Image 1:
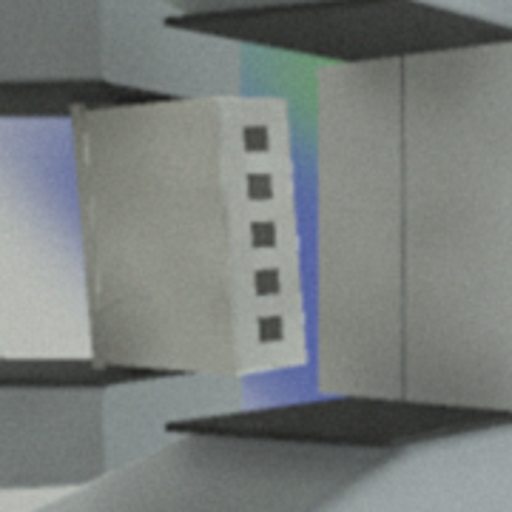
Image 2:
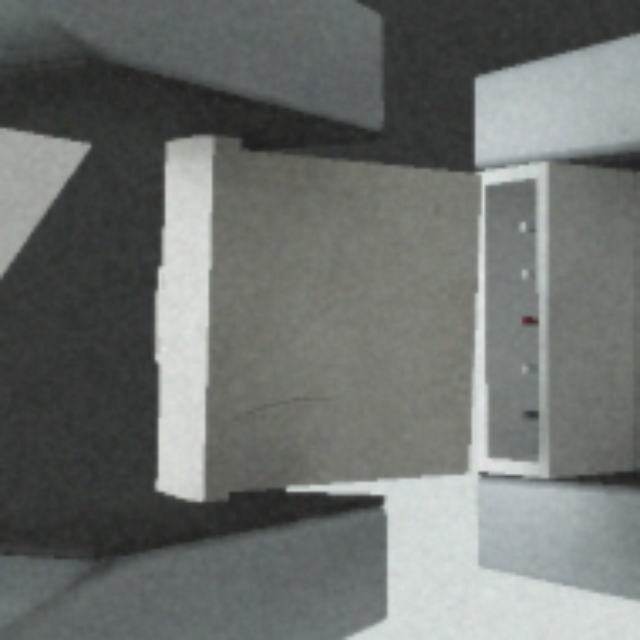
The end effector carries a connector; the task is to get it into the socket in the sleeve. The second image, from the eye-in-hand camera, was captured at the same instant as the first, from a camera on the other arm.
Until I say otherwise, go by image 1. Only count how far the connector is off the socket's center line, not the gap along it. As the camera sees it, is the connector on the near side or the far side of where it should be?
the near side
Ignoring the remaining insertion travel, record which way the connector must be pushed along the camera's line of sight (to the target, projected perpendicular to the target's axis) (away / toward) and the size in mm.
Away, 4 mm
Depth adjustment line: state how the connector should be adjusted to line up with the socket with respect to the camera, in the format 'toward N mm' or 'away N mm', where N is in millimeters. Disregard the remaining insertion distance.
away 4 mm
